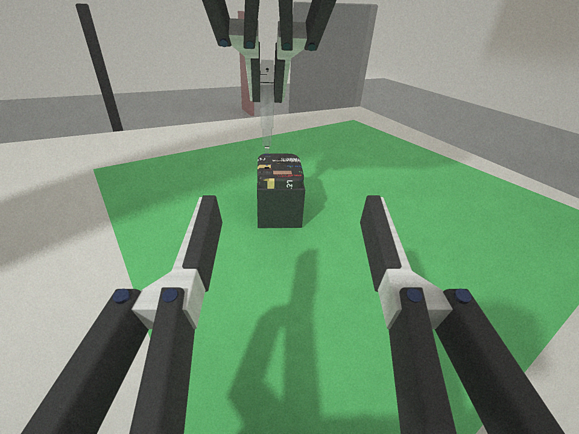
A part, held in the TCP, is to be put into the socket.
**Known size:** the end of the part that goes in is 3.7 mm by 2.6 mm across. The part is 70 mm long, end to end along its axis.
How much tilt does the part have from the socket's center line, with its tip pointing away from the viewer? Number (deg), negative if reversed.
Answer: 0.0
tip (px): [266, 153]
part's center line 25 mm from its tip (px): [267, 123]
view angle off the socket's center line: 64.0°
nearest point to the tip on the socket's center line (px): [266, 153]
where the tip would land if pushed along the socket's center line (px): [266, 167]
